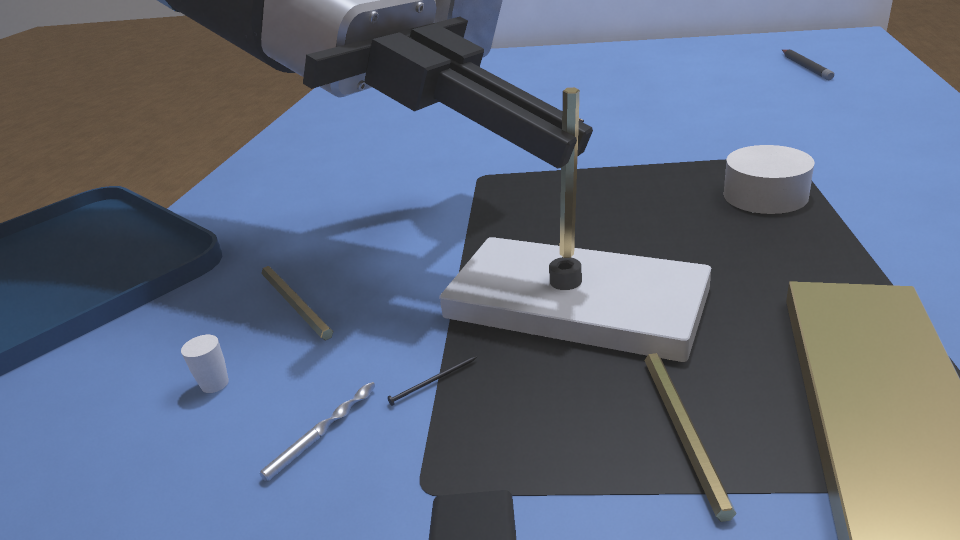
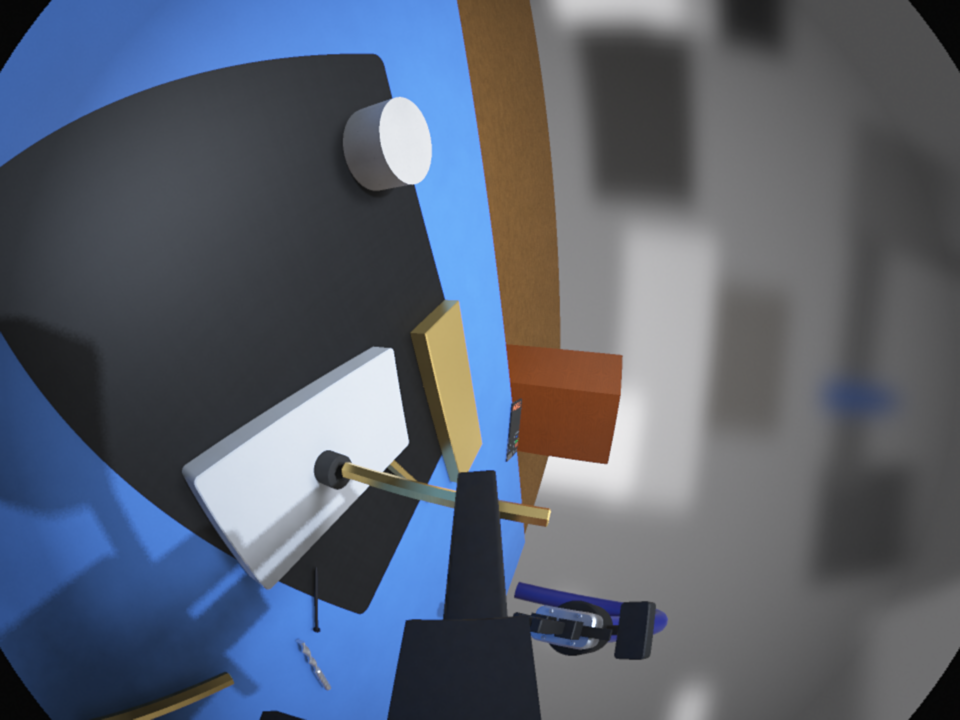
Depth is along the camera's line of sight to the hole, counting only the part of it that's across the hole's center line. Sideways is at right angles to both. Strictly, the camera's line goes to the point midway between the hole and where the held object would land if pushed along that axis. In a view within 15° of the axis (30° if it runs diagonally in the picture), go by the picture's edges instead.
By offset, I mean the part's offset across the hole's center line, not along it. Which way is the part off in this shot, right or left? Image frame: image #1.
It's off to the right.
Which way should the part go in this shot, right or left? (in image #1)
It should go left.
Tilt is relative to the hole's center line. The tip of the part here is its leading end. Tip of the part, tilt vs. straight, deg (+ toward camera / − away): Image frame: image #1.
-4°
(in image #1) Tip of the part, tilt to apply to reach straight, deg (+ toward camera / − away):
4°
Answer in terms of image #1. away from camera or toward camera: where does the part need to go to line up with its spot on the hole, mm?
toward camera, 3.1 mm
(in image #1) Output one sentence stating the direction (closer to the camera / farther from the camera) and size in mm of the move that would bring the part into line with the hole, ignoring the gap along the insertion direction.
Move it 3.1 mm closer to the camera.
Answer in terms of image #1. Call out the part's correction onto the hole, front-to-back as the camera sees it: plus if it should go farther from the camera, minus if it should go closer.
-3.1 mm
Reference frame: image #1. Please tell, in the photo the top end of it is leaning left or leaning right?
right
